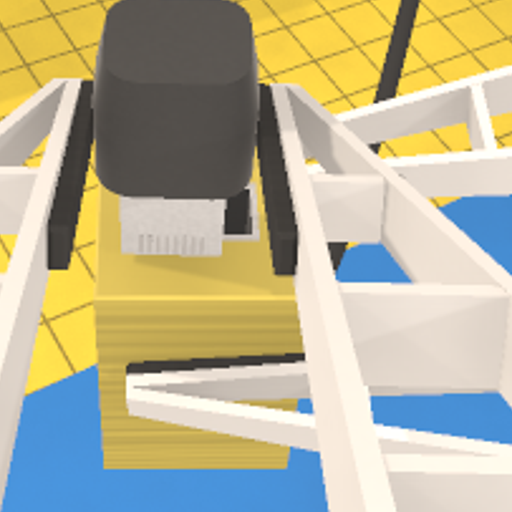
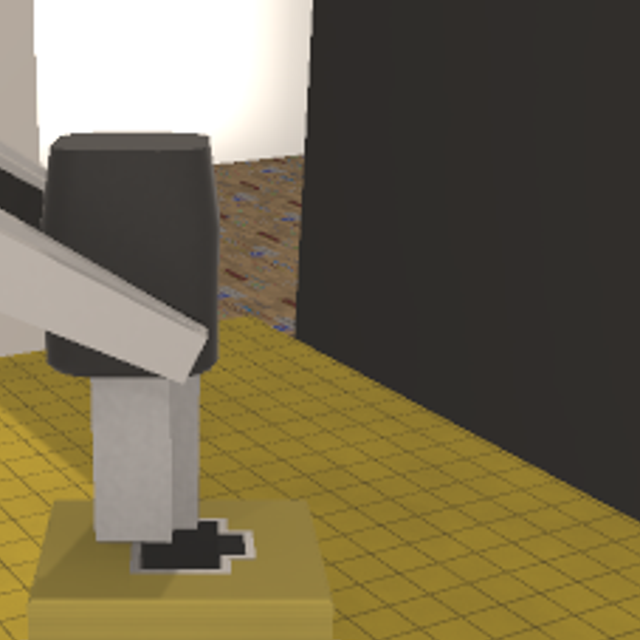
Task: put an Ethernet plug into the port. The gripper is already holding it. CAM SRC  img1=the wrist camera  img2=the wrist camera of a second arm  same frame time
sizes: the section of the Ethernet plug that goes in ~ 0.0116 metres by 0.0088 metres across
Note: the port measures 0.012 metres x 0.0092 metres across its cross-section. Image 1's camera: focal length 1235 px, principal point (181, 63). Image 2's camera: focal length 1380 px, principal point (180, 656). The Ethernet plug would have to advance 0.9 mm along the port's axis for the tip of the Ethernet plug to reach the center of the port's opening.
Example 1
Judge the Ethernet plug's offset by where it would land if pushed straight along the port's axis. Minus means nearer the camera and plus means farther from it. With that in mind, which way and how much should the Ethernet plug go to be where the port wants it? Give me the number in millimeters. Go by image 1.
+4.0 mm
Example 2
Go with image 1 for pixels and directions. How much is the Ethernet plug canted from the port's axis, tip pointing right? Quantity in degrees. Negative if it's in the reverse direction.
-1
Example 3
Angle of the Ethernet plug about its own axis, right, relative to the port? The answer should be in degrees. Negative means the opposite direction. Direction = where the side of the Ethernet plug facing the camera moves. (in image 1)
-2
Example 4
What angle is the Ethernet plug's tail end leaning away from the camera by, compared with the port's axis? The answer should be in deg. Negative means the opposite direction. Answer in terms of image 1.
0
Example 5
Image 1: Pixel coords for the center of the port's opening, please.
(201, 211)
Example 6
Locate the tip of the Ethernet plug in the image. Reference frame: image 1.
(171, 233)
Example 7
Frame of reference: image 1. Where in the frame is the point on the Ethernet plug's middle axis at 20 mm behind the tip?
(175, 120)
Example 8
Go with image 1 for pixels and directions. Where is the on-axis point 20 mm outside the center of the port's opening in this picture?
(206, 99)
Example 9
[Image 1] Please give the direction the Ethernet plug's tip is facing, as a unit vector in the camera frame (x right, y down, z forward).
[-0.03, 0.70, 0.71]
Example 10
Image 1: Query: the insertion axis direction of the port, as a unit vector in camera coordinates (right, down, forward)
[-0.02, 0.70, 0.72]
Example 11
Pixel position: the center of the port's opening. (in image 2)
(180, 544)
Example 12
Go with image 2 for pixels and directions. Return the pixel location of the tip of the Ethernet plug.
(137, 520)
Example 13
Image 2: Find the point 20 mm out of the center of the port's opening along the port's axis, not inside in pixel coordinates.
(180, 315)
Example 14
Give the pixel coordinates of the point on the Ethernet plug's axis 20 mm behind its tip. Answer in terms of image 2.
(134, 295)
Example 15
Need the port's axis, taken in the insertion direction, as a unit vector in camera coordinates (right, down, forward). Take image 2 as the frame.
[0.00, 0.90, 0.43]
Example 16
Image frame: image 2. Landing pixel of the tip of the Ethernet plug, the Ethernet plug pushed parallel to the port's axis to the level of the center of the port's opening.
(137, 530)
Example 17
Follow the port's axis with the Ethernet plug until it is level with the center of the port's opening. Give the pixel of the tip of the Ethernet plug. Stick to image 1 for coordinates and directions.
(171, 238)
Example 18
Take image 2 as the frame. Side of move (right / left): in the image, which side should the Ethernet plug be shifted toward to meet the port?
Right
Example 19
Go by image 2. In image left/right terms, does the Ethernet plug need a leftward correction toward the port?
No
